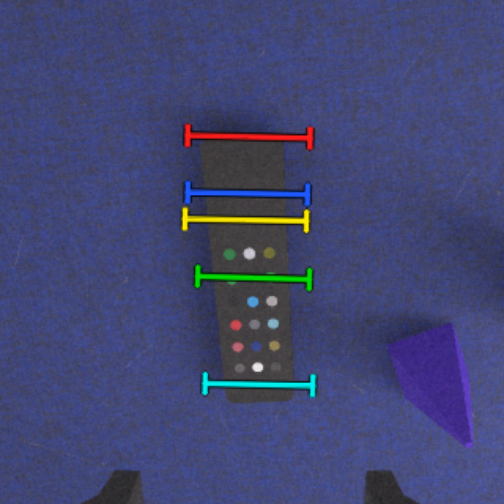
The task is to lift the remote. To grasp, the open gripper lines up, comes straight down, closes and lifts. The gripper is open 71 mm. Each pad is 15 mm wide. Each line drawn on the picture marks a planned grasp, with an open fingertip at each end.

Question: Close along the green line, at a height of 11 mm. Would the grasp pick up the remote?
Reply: Yes
